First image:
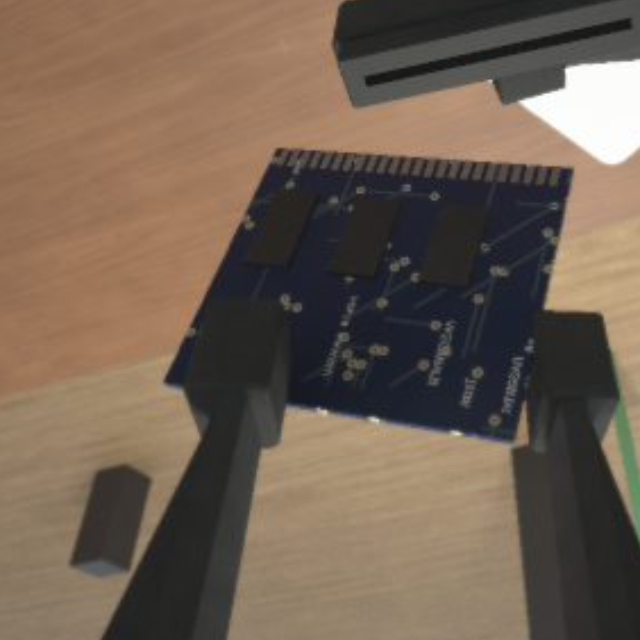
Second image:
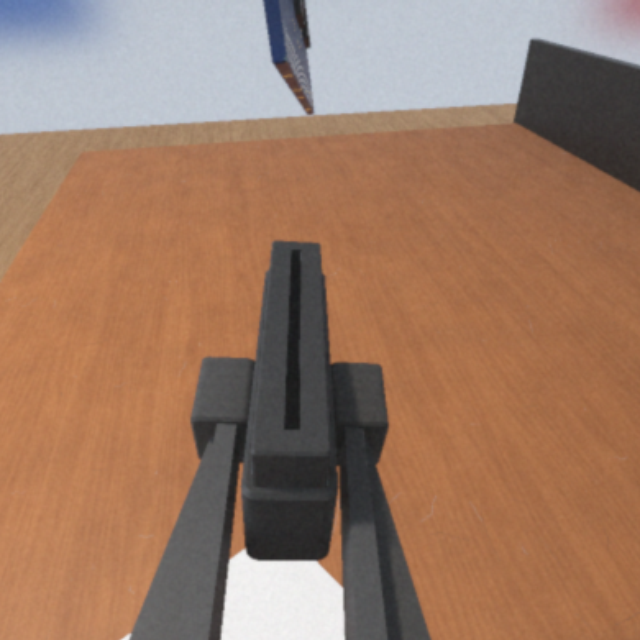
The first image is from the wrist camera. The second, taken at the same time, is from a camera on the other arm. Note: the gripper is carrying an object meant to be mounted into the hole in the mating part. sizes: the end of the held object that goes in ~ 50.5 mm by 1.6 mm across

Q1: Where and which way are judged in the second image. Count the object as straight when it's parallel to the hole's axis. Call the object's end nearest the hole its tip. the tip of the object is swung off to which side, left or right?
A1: right
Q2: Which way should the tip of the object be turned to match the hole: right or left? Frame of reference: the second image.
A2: Left
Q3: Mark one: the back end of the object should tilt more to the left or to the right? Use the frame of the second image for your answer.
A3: right
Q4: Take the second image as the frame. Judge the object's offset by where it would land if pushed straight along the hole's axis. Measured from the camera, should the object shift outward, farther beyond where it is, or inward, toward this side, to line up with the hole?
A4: Inward
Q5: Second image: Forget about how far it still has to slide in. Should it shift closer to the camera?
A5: Yes
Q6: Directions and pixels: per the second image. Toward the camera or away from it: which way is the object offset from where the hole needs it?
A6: Away
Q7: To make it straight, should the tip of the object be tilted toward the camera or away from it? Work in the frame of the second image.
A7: The tip should be tilted 19° away from the camera.
